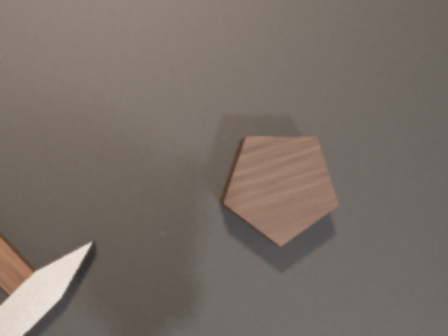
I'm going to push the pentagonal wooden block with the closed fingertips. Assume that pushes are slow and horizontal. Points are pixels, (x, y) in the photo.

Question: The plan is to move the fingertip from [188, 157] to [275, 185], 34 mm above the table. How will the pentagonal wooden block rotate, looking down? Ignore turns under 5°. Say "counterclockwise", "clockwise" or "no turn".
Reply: no turn
